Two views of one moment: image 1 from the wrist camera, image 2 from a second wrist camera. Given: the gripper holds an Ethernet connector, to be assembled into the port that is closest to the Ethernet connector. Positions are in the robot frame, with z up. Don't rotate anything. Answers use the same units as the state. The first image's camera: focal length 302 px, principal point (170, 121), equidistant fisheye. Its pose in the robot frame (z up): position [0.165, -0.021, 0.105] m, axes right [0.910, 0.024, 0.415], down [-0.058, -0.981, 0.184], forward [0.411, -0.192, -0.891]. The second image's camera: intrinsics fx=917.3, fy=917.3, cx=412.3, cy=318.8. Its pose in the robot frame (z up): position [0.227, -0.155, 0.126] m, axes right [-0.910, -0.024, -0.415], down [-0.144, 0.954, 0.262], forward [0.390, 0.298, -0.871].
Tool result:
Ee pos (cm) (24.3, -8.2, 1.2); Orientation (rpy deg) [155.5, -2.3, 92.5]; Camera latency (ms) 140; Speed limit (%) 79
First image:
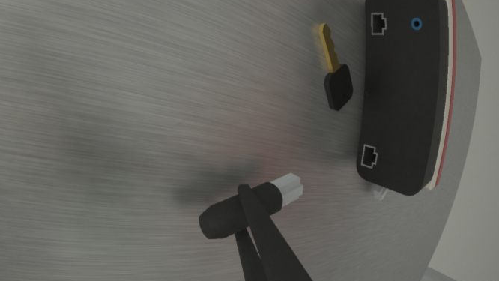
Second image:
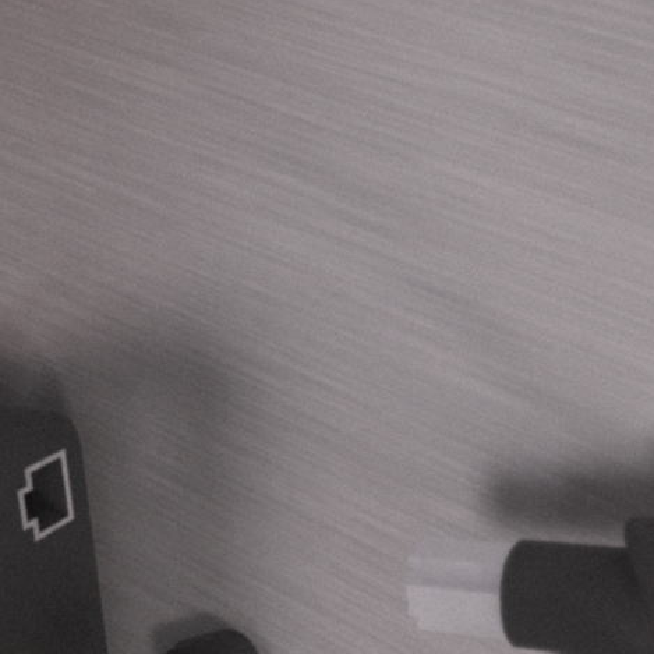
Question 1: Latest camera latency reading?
140 ms
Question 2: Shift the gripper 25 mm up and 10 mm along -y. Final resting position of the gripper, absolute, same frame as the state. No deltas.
(24.3, -9.2, 3.7)
